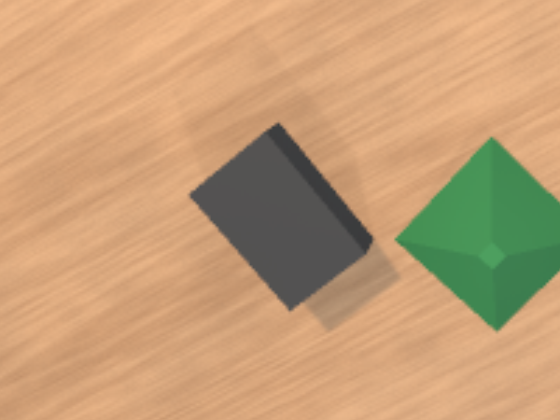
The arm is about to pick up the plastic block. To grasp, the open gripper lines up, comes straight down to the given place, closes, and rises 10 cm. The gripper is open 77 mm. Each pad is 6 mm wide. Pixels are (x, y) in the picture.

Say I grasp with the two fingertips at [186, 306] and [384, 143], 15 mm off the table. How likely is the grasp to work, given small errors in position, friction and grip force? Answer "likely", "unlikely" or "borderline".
borderline
